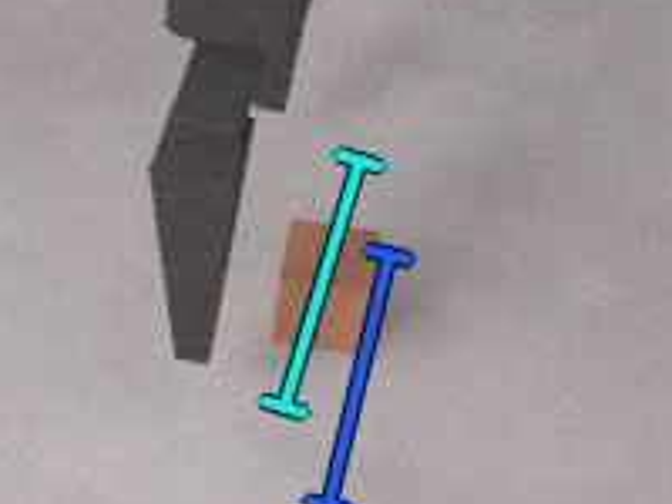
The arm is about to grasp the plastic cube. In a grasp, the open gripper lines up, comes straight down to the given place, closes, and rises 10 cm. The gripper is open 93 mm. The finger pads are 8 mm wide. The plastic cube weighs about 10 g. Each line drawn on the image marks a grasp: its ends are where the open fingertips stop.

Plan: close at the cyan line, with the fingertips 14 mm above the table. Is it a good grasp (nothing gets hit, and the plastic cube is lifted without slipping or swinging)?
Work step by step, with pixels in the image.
Open fingertips: [284, 407] and [359, 160]
Way in: clear.
The fingers overlap it by 8 mm from their tips.
Width at the pads: 22 mm
Once gripped, the pads press on it head-on.
Weight: about 10 g
Center of mass: [326, 286], 1 mm horizontally from the middle of where it's gripped
The pads can hold that.
Answer: Yes
